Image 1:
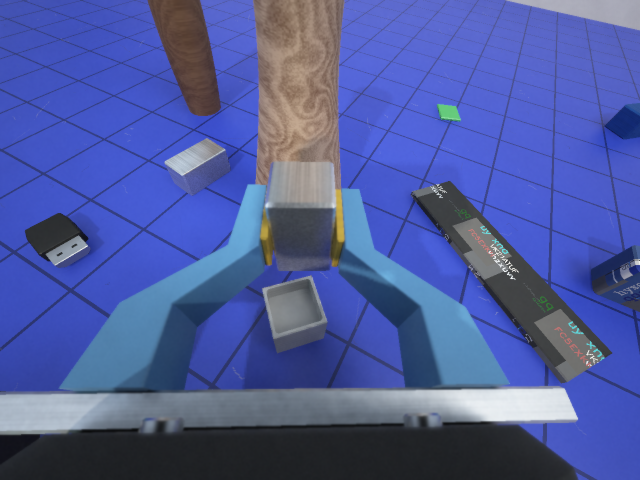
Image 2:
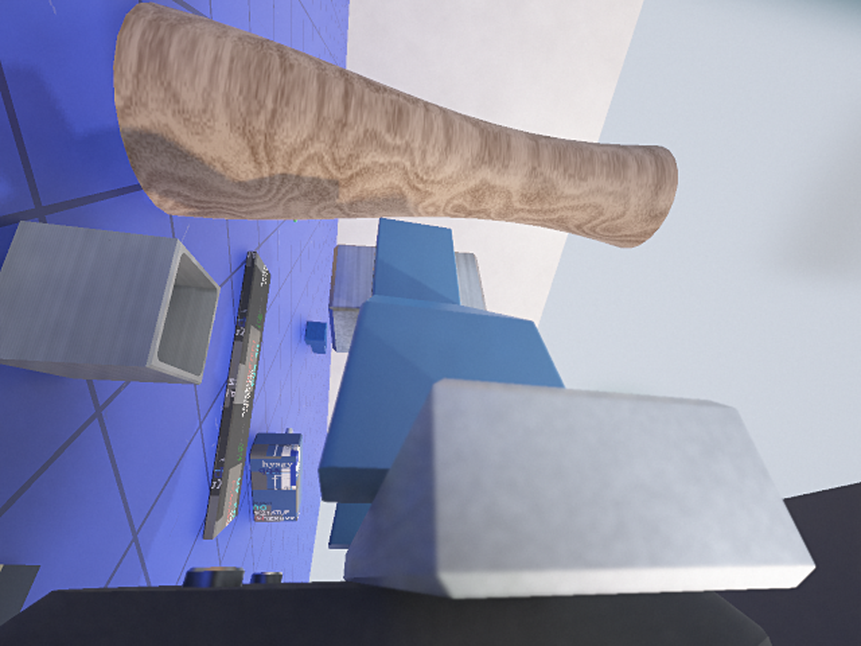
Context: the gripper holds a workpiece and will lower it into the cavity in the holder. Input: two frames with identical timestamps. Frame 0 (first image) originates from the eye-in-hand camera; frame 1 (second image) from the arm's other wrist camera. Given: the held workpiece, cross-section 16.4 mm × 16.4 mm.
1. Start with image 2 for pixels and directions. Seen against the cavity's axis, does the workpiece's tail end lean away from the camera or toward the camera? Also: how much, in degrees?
Toward, 0.9°
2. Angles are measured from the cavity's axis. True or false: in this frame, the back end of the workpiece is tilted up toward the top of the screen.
True
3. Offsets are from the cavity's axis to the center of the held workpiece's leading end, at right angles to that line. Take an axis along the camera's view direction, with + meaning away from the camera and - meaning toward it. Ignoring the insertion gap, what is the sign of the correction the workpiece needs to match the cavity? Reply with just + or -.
-
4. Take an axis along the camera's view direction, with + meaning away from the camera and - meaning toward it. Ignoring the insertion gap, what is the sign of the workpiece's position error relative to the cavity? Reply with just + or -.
+
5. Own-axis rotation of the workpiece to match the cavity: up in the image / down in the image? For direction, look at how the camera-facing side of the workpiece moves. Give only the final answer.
Down
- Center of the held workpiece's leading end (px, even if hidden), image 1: (304, 250)
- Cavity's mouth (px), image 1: (293, 304)
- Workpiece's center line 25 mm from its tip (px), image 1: (302, 194)
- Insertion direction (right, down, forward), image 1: [-0.07, 0.58, 0.81]
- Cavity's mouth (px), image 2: (192, 319)
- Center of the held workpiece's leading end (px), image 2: (333, 299)
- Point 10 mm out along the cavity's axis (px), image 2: (254, 324)
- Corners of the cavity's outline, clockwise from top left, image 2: (182, 249), (218, 290), (200, 377), (155, 359)
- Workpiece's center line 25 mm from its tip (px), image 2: (452, 304)
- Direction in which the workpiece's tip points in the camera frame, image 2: [-0.98, -0.03, -0.17]
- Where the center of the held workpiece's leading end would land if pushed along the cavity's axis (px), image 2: (213, 288)
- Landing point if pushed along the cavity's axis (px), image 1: (303, 281)
